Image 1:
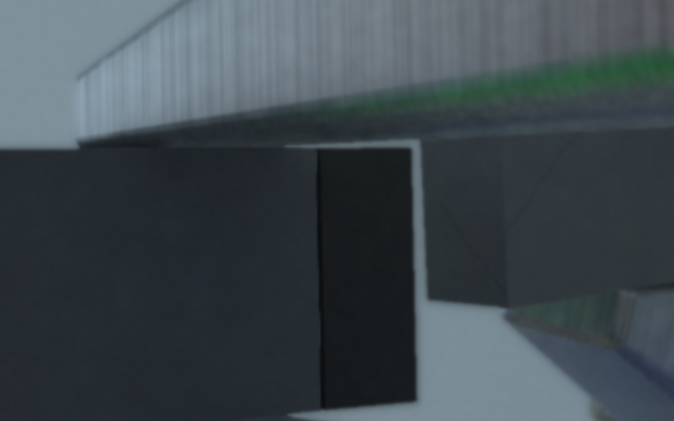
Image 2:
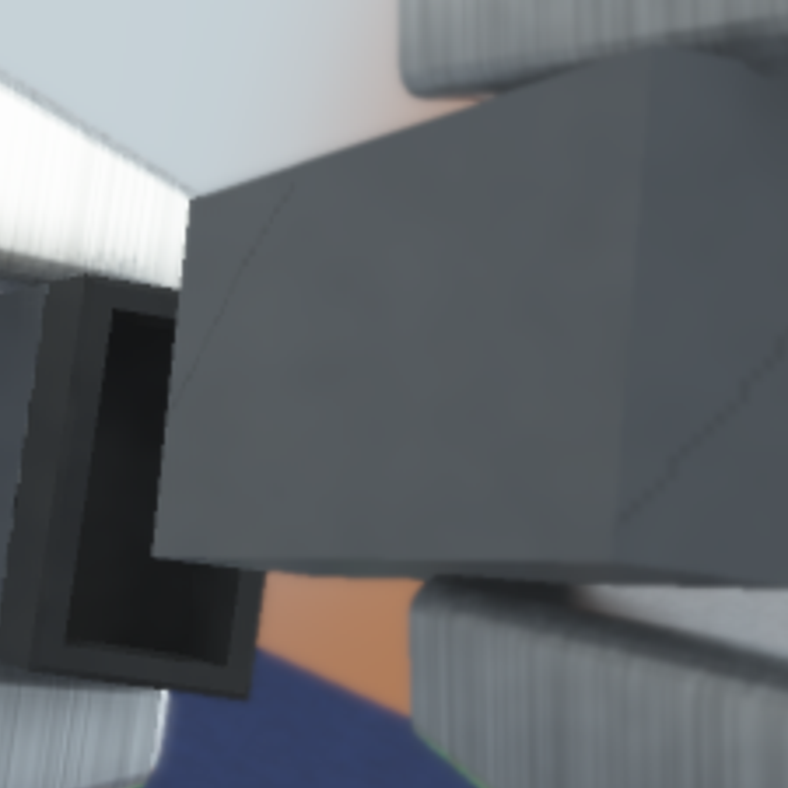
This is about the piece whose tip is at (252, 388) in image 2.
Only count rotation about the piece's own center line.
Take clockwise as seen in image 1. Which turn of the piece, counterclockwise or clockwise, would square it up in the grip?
clockwise
